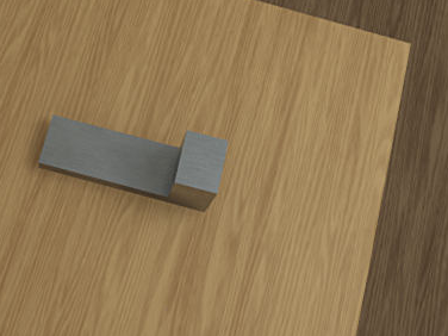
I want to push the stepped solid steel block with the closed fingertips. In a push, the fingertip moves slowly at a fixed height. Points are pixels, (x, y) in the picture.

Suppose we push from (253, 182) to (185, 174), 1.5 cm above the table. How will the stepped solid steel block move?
It slides along with almost no turn.
